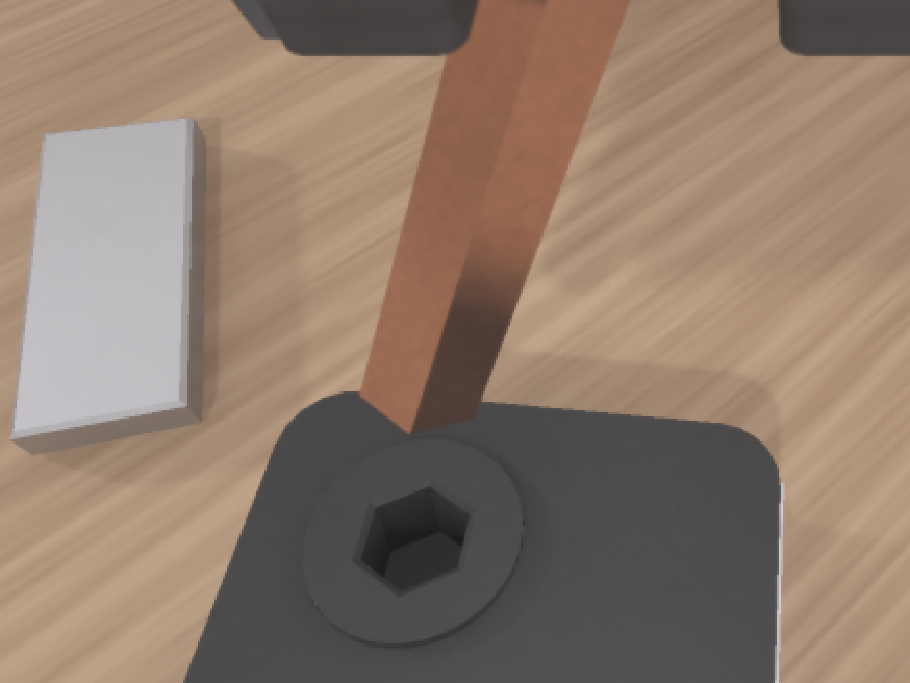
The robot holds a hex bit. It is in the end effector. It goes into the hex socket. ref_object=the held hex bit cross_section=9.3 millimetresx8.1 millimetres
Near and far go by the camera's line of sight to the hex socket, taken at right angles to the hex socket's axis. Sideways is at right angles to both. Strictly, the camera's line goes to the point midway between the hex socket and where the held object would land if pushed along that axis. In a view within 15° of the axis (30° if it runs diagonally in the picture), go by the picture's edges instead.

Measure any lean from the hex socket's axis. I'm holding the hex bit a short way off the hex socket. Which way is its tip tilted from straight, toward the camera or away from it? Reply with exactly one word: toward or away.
toward
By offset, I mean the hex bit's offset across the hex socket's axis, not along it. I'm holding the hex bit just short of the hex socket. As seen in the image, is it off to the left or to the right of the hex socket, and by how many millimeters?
To the right, 3 mm
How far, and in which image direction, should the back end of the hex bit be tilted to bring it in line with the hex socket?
17° to the left
